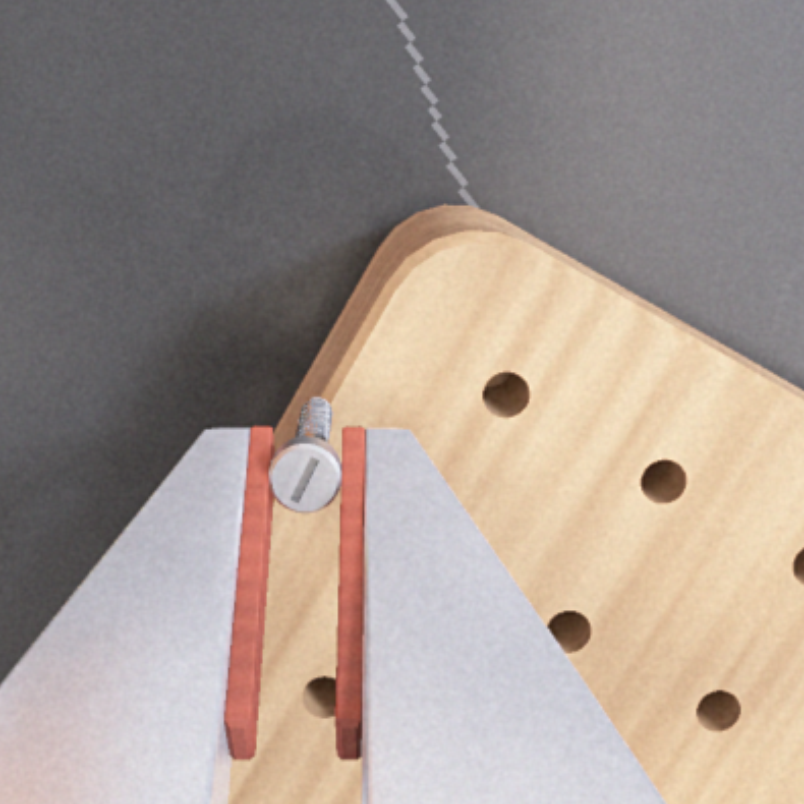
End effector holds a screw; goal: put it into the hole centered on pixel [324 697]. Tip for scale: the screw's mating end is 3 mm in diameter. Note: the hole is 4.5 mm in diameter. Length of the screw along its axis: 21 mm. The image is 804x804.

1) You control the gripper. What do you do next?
Shift the screw 1.9 mm to the right and 29.0 mm away from the viewer. Then guide it straight in.
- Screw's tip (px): (316, 412)
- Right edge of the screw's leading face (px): (332, 413)
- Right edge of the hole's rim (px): (347, 698)
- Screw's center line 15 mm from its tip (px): (308, 457)
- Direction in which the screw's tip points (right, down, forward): [0.00, -0.20, 0.98]
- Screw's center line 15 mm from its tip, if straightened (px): (313, 458)
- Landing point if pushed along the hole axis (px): (316, 411)
